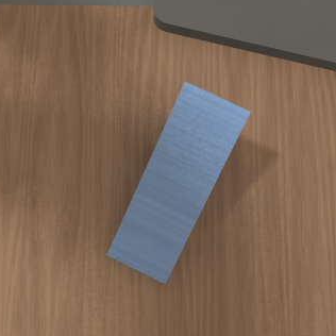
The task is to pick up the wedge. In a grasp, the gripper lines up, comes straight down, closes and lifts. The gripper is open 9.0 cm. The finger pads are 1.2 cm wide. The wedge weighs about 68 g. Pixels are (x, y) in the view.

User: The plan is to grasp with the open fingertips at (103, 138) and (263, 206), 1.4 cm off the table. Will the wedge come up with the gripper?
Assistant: Yes.
